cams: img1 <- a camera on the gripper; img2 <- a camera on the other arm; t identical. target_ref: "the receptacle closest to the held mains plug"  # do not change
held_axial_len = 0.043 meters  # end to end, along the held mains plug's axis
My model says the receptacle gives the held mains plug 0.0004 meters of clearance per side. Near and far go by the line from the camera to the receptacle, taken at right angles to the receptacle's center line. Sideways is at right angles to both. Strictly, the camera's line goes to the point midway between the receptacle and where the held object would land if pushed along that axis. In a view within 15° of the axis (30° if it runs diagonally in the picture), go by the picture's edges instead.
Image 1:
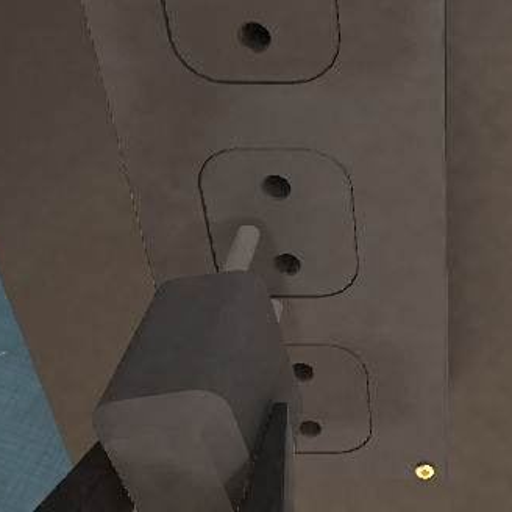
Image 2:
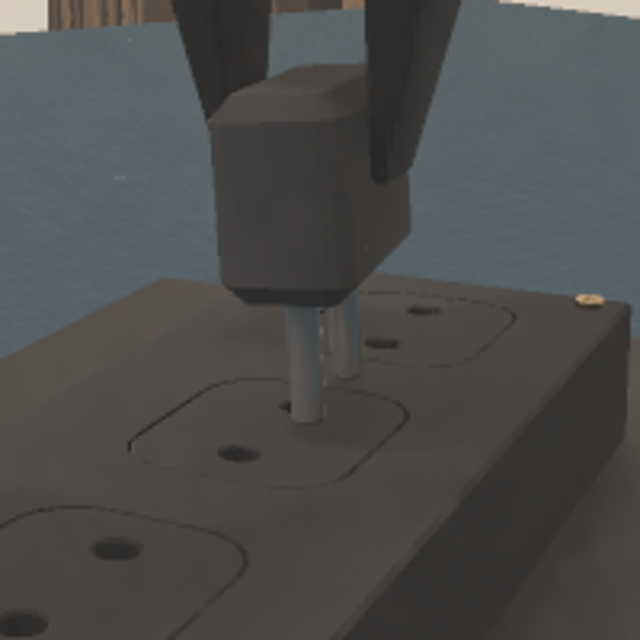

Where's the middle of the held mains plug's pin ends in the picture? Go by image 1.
(260, 269)
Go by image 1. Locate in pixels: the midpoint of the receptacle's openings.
(281, 227)
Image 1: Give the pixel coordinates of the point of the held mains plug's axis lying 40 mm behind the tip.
(191, 485)
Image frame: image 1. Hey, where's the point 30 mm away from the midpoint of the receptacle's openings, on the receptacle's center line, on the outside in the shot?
(226, 361)
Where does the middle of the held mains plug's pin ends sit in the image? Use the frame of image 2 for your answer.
(329, 397)
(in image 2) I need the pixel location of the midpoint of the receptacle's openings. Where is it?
(271, 428)
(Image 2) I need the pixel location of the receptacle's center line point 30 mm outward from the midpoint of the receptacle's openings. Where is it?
(271, 203)
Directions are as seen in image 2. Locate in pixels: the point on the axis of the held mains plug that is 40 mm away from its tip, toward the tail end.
(310, 98)
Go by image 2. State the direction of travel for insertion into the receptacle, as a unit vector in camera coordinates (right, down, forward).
[0.02, 0.98, 0.19]
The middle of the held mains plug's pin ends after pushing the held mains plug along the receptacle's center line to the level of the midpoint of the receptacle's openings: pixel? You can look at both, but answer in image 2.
(329, 413)
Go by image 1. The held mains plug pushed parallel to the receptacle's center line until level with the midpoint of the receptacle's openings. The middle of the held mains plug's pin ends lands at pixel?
(264, 261)
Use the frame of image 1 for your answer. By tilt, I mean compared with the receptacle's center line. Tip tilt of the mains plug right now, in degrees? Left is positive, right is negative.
+3.7°
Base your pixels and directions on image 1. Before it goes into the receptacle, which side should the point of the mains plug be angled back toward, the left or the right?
It should be angled back toward the right.
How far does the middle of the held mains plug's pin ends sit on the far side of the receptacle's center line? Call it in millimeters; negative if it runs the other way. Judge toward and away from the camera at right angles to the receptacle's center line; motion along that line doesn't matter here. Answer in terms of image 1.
10
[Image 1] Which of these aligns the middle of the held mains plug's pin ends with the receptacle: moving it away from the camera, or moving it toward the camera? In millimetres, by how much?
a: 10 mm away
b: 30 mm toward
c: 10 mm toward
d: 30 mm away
c
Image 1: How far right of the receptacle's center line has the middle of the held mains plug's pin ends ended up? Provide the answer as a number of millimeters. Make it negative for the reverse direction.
-1
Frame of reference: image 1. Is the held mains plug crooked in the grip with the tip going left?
Yes
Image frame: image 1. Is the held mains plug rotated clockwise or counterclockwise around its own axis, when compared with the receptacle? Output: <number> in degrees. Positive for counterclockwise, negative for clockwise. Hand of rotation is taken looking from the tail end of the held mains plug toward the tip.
6.7
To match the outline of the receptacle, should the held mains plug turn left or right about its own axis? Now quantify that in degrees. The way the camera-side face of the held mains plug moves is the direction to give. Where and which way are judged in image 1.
Right, 6.7°
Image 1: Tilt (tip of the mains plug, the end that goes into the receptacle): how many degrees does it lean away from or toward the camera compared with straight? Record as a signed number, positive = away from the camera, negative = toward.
1.7°
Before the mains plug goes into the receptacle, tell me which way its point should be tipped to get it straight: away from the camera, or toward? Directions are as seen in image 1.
Toward
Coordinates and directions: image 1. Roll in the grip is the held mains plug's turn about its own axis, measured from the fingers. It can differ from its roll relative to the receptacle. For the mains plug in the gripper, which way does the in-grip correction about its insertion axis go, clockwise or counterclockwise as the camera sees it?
clockwise
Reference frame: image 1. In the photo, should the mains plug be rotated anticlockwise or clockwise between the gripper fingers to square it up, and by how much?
It should be rotated 6.7° clockwise between the fingers.
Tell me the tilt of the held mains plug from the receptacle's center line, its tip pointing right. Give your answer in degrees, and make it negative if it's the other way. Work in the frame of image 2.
3.7
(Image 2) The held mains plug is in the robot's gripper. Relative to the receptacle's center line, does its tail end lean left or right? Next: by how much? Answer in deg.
Left, 3.7°
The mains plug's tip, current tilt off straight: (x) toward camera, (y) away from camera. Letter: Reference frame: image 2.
x
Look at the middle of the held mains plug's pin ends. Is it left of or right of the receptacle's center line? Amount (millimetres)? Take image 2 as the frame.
Right, 7 mm
